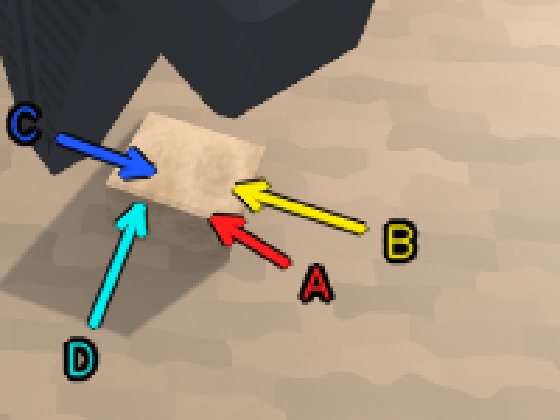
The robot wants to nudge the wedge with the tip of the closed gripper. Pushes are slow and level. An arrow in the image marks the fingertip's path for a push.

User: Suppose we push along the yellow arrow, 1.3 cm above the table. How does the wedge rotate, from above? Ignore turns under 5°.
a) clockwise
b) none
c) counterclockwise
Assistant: b
